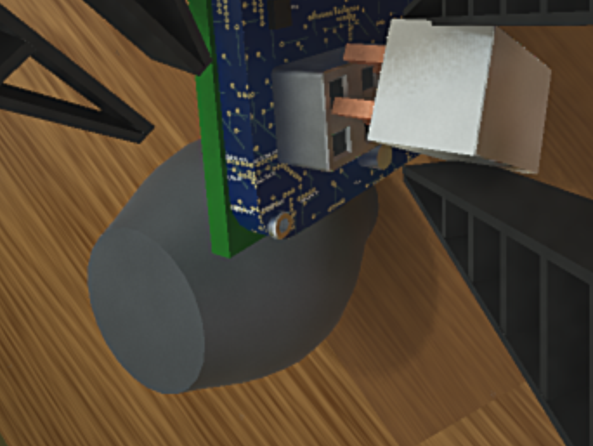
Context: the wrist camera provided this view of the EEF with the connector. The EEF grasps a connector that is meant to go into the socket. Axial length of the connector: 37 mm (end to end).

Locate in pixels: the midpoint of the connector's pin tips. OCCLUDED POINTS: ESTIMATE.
[372, 91]
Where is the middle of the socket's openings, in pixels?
[371, 103]
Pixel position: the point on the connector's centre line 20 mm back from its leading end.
[447, 98]
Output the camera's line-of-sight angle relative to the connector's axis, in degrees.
56
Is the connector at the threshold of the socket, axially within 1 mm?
yes
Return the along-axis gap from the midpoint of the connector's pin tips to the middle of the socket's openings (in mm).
1
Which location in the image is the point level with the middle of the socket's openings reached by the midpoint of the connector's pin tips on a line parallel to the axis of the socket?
[370, 90]
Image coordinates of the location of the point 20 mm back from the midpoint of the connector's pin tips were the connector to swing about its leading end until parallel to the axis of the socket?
[447, 98]
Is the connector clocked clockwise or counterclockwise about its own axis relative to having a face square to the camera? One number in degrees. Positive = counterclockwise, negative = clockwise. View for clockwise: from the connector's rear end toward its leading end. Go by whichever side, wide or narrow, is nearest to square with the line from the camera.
-9
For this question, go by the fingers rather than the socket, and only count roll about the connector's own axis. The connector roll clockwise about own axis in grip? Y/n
yes
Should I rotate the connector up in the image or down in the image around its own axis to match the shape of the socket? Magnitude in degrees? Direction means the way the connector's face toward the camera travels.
26° down
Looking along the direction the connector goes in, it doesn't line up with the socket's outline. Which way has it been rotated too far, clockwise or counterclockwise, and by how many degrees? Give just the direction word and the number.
clockwise 26
